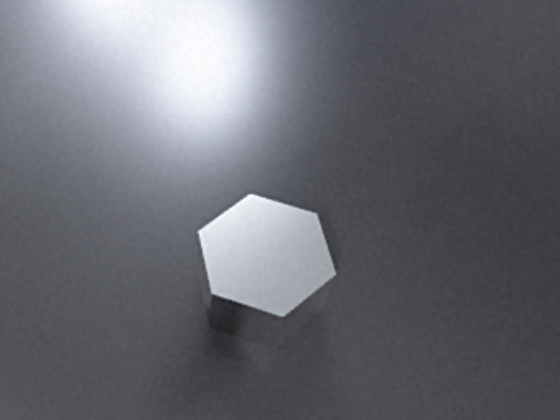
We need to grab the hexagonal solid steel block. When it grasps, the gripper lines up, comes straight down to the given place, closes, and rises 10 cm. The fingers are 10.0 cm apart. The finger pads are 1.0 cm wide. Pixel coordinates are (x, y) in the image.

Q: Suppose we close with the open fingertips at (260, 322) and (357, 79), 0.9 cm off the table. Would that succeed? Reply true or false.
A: false
